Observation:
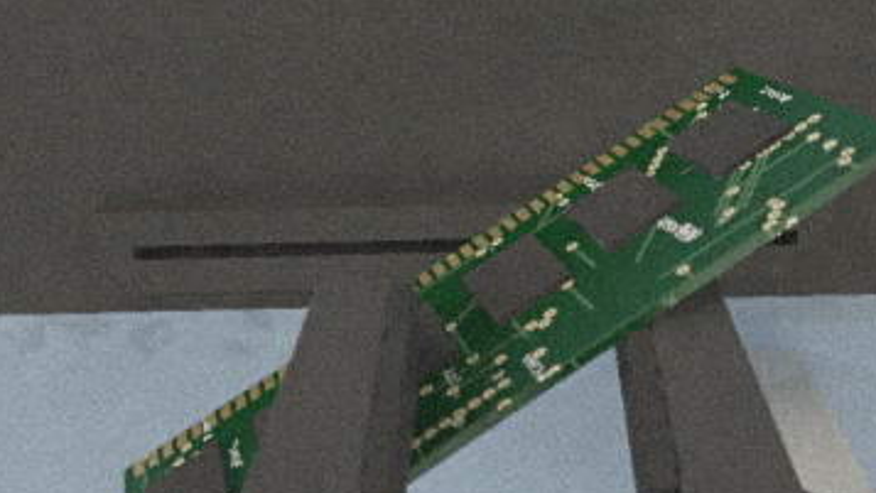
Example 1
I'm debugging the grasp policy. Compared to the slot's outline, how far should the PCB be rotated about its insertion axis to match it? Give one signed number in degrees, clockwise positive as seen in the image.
28°
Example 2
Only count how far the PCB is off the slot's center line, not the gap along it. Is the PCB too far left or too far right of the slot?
left
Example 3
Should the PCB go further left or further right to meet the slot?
right
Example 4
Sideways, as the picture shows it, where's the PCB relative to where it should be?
Too far left
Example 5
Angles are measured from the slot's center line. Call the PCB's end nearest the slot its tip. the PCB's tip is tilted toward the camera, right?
no
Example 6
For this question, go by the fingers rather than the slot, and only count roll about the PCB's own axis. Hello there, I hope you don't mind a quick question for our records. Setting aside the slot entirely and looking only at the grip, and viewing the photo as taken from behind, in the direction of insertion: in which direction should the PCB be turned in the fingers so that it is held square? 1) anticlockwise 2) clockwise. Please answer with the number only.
2
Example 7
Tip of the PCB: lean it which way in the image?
Right
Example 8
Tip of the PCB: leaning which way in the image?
Left
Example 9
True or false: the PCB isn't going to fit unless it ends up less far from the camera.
False
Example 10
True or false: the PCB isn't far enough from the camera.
True
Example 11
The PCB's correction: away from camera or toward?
Away from the camera.
